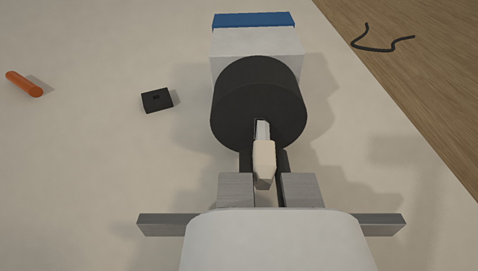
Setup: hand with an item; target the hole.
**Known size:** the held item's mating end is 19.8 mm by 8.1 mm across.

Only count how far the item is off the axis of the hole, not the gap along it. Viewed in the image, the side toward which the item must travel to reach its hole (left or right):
Left
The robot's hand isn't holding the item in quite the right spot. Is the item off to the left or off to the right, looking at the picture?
It's off to the right.
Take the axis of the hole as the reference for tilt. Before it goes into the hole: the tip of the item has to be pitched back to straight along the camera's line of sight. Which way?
Away from the lens
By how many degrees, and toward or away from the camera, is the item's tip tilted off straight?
7 degrees, toward the camera.
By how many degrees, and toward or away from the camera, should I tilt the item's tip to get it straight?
7 degrees, away from the camera.
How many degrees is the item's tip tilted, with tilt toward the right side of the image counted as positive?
4°
